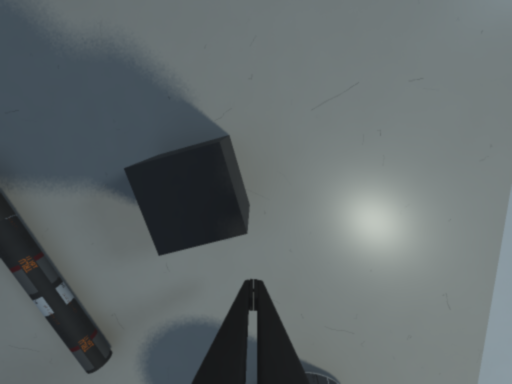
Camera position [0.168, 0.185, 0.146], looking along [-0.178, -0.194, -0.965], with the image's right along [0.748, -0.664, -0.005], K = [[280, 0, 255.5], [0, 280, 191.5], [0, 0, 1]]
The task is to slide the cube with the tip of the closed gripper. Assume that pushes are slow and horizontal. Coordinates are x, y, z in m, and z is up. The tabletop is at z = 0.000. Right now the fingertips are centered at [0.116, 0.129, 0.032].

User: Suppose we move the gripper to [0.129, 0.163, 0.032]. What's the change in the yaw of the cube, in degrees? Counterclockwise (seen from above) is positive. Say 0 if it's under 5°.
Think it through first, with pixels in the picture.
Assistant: The push goes from [253, 284] to [223, 216].
In the picture, it goes mostly up.
The center of mass is at [197, 189]. Projected to the push's height, it's at [191, 196].
The push's line passes right of the center of mass.
Pushing up, right of the center of mass, turns it counterclockwise.
Answer: 9

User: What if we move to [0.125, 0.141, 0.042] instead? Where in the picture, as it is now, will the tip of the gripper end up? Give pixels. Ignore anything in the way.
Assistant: [250, 267]

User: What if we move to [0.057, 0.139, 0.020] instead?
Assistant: [159, 323]

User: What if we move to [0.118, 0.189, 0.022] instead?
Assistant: [169, 183]

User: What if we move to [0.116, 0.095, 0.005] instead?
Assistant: [293, 296]

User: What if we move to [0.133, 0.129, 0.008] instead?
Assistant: [277, 240]
